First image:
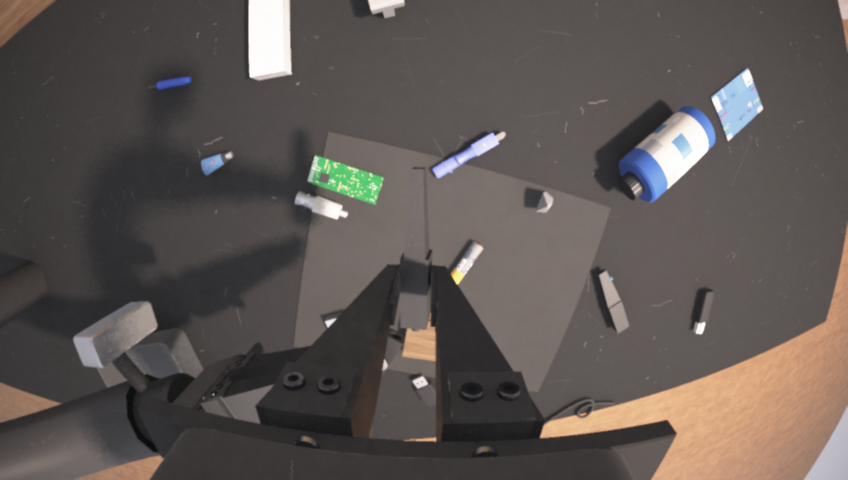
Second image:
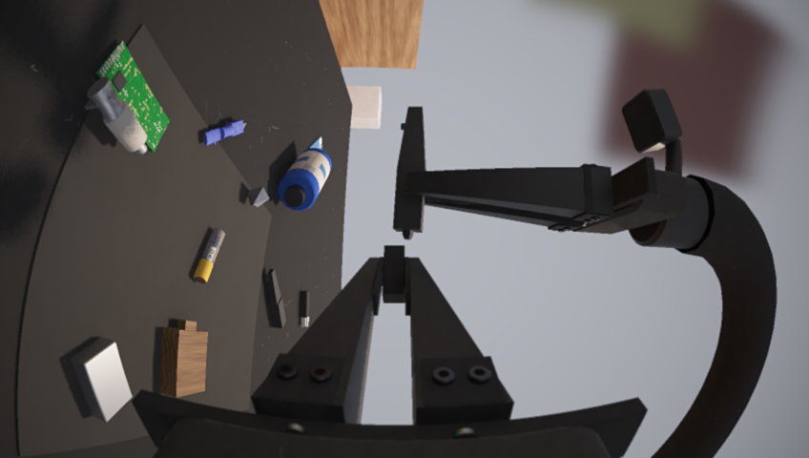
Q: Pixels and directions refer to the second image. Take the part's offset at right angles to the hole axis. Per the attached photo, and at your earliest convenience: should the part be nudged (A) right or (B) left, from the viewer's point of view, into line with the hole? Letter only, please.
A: B
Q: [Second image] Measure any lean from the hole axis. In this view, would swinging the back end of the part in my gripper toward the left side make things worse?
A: No
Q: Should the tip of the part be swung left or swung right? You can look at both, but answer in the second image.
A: It should be swung right.
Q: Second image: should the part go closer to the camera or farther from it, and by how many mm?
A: closer to the camera, 5.5 mm
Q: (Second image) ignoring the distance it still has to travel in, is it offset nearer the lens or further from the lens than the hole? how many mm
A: further from the lens, 5.5 mm
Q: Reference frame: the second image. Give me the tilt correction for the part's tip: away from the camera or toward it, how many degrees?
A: Toward the camera, 30°
